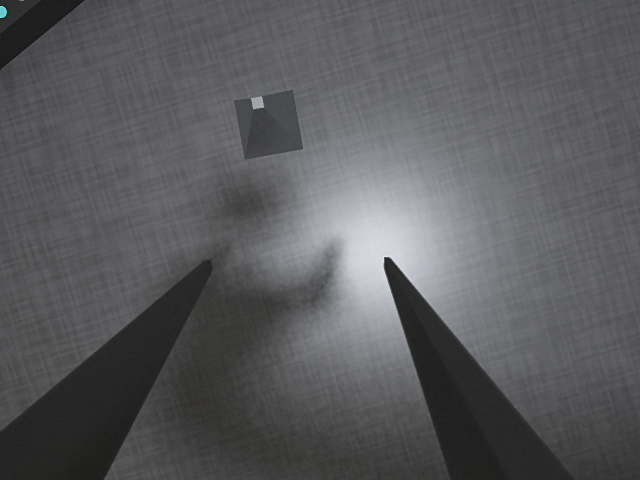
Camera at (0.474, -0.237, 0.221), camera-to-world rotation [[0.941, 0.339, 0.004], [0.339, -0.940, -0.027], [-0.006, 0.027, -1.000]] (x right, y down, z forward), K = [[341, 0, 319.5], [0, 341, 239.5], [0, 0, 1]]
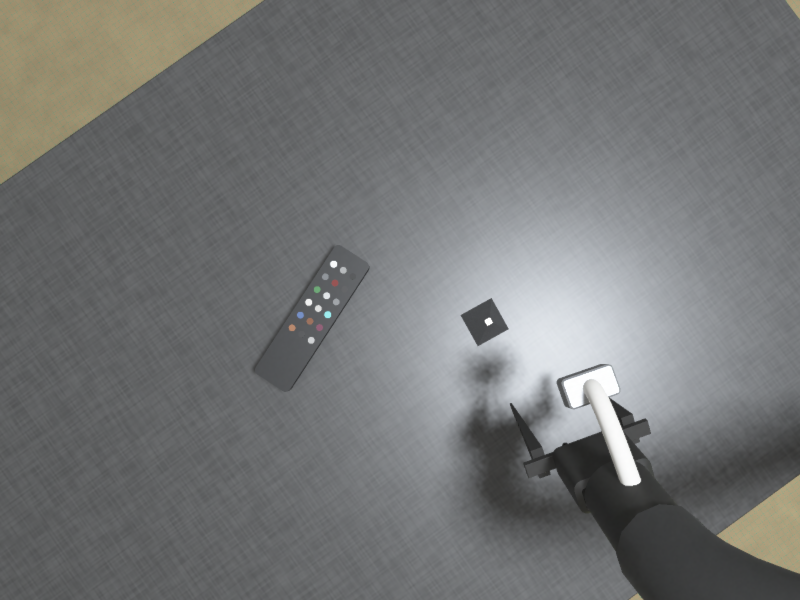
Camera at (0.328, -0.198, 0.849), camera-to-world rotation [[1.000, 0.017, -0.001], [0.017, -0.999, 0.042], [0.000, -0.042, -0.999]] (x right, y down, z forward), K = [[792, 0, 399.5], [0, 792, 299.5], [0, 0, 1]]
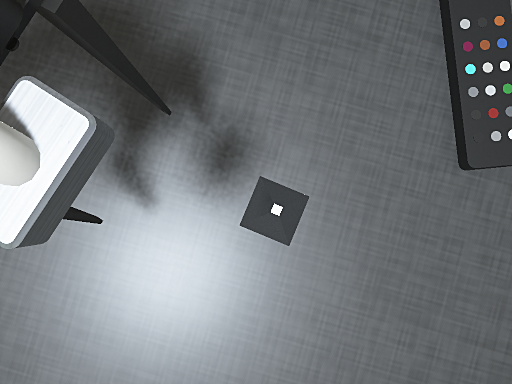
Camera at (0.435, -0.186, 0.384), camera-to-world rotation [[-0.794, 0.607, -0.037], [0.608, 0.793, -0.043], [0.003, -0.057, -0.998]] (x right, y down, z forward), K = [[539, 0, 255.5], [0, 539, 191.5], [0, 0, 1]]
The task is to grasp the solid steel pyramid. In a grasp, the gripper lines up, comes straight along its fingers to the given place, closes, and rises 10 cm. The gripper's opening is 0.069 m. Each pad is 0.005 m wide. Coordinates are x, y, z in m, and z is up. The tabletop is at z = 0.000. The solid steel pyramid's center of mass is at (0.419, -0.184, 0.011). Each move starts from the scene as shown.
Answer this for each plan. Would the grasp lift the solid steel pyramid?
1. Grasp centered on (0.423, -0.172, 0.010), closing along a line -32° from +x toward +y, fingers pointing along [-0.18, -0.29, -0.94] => No.
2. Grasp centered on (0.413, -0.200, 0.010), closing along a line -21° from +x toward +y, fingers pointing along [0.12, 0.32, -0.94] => No.
